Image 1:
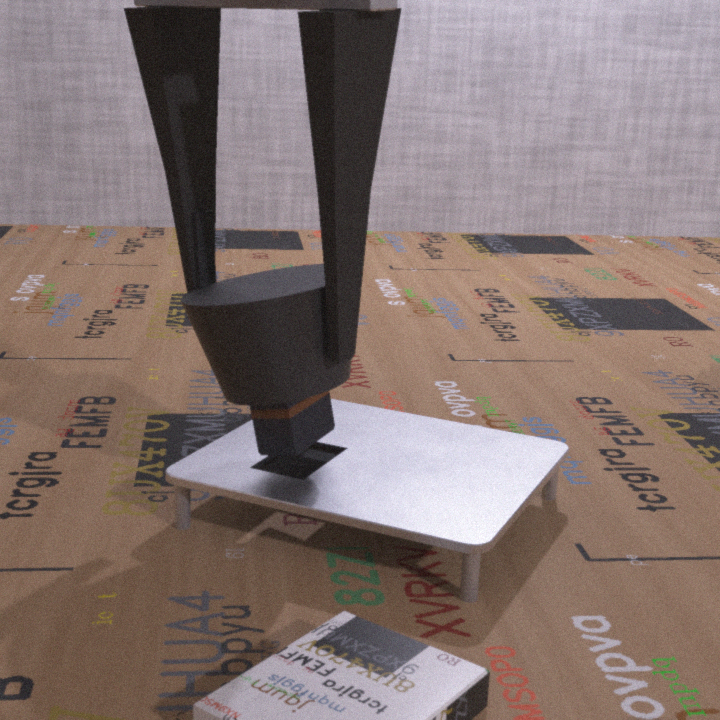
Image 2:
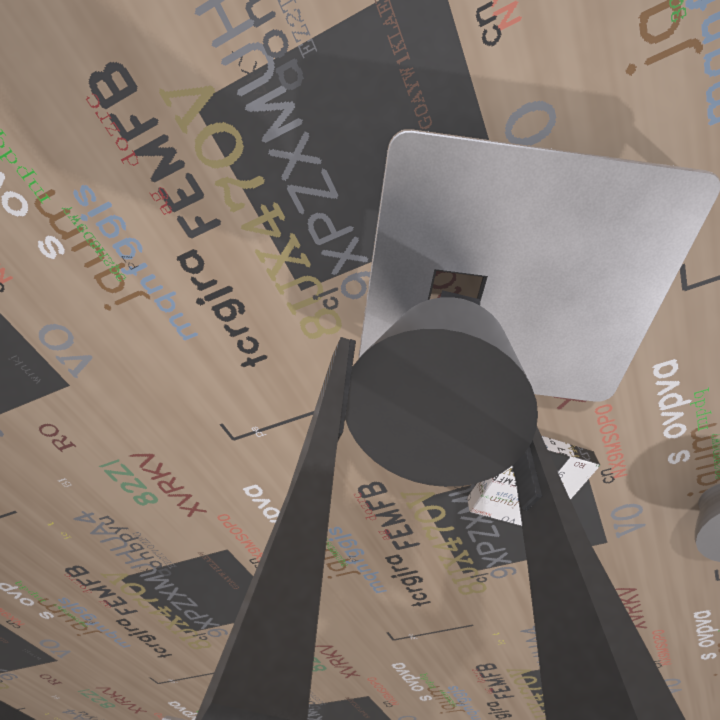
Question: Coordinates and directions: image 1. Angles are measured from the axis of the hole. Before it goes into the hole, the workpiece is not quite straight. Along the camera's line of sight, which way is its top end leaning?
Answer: Away from the camera

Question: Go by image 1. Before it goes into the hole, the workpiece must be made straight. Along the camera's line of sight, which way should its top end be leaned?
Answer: Toward the camera

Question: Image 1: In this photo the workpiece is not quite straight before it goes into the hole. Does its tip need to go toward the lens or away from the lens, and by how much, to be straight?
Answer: Away from the lens, 3°

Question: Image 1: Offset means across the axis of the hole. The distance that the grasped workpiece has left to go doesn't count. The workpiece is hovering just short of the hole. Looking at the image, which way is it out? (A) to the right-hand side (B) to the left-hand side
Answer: B

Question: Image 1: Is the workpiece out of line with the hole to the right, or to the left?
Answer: left

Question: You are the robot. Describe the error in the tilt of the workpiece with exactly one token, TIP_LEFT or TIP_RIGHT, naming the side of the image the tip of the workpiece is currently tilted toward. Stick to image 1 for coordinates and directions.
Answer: TIP_RIGHT

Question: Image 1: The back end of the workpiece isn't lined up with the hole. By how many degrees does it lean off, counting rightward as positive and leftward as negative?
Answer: -11°

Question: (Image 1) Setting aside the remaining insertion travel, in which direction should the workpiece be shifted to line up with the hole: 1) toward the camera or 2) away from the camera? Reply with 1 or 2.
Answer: 2
